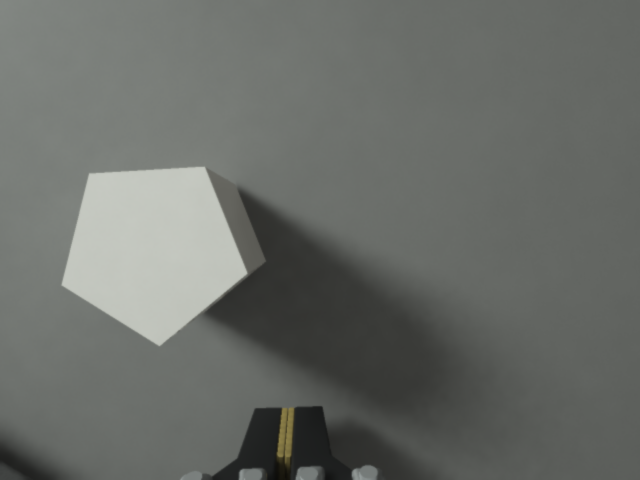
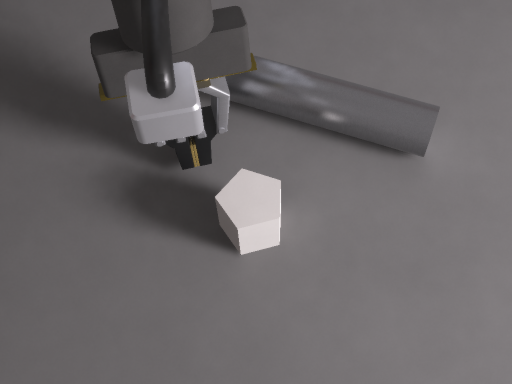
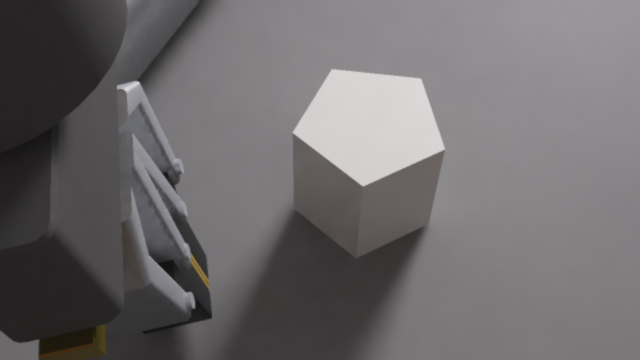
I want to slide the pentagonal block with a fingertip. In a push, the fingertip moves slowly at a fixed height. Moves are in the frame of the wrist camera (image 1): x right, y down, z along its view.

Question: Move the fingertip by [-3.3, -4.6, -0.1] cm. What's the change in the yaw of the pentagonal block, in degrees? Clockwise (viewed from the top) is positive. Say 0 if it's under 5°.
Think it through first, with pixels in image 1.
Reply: The push goes from [289, 436] to [188, 299].
In image 1, it goes mostly up.
The center of mass is at [178, 246]. Projected to the push's height, it's at [194, 244].
The push's line passes left of the center of mass.
Pushing up, left of the center of mass, turns it clockwise.
Answer: 28
